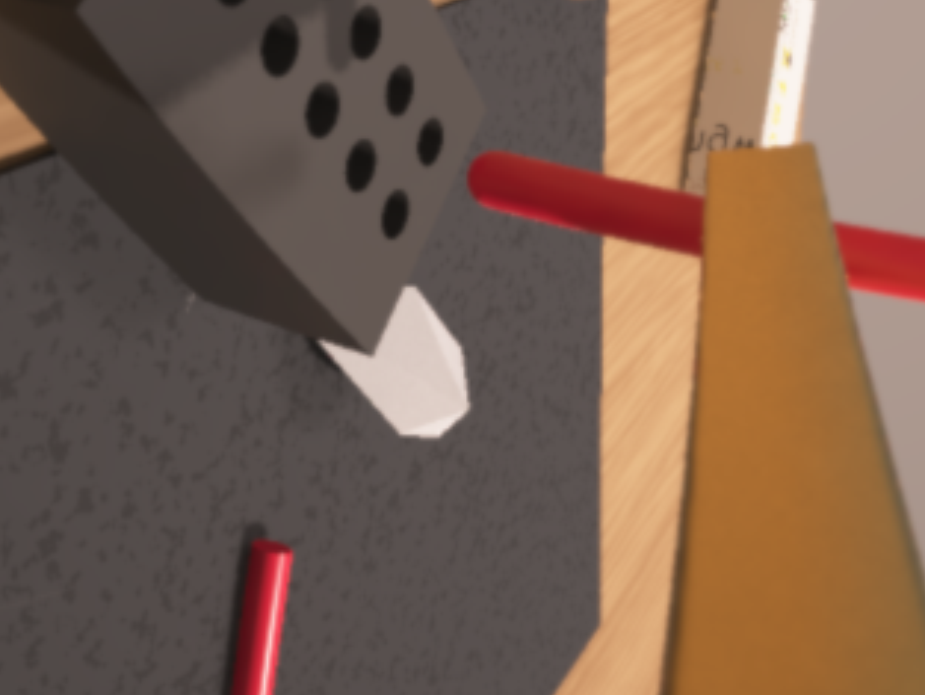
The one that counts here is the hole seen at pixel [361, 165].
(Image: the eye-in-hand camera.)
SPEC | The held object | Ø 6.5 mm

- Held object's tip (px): (470, 173)
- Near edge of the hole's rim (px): (345, 162)
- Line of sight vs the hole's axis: 57.2°
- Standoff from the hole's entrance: 17 mm
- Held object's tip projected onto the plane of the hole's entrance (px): (343, 145)
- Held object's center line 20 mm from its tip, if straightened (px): (638, 205)
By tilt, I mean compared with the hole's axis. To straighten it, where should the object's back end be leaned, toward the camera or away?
It should be leaned toward the camera.
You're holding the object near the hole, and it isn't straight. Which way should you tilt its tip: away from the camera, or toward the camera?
away
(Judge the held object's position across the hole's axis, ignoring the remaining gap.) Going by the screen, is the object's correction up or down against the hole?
The correction is down on the screen.
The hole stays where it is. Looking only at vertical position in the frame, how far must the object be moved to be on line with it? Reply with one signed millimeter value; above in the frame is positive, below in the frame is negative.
-2 mm
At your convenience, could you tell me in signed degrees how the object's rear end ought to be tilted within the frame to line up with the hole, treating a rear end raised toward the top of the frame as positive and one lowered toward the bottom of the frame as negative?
+2.4°
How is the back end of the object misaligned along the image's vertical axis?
Tilted down
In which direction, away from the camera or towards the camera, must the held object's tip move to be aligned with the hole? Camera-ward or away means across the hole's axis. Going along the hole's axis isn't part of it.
Away
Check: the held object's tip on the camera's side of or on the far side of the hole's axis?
Camera's side
